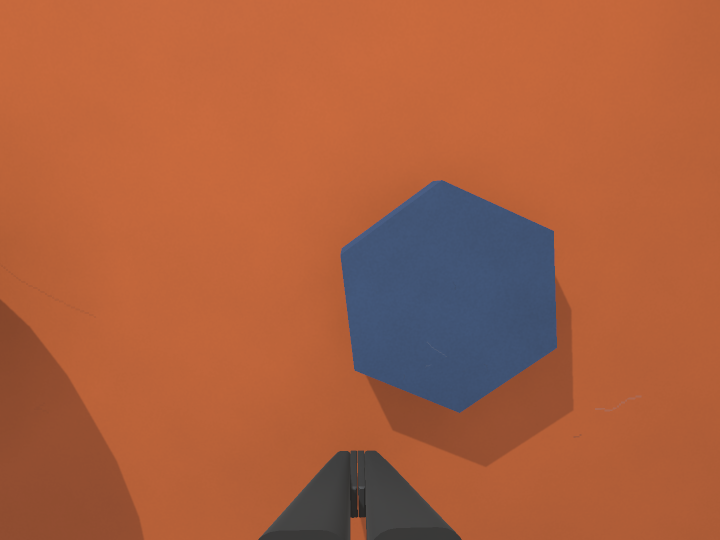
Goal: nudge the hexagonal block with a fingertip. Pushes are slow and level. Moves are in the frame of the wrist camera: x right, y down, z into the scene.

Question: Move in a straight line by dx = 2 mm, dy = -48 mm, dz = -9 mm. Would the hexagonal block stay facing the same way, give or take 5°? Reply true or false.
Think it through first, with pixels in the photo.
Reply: The push goes from (357, 463) to (362, 311).
In the photo, it goes mostly up.
The center of mass is at (446, 296).
The push's line passes left of the center of mass.
Pushing up, left of the center of mass, turns it clockwise.
Answer: false
